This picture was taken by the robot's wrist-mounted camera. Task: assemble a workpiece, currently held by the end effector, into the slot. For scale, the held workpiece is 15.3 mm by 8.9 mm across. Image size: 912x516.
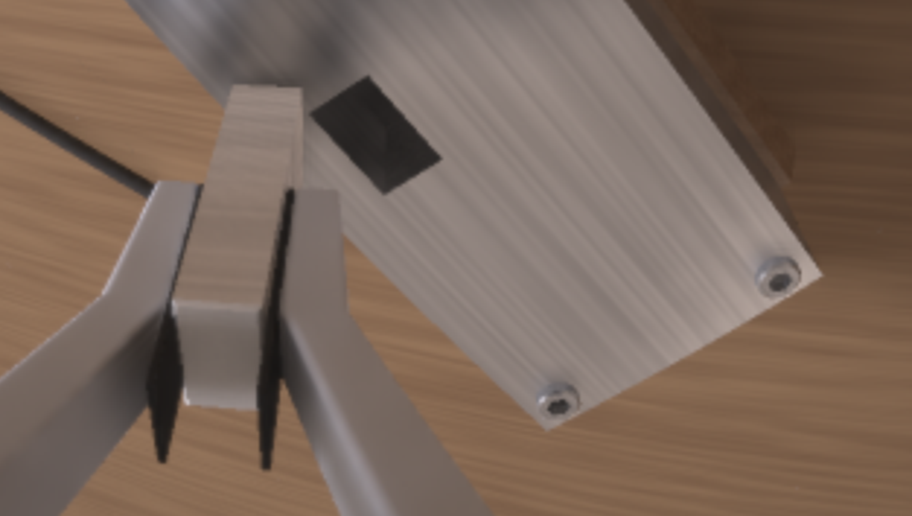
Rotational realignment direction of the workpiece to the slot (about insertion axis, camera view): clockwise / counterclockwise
counterclockwise

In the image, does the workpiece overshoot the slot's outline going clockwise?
Yes.

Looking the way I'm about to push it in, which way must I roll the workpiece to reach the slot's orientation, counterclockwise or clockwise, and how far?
Counterclockwise, 39°.

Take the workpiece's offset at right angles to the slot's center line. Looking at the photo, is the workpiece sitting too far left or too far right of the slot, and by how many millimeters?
Too far left, 14.0 mm

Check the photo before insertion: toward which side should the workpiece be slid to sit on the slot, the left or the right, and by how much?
The right, 14.0 mm

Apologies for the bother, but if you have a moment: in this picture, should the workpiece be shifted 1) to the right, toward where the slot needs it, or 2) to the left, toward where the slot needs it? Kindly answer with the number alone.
1
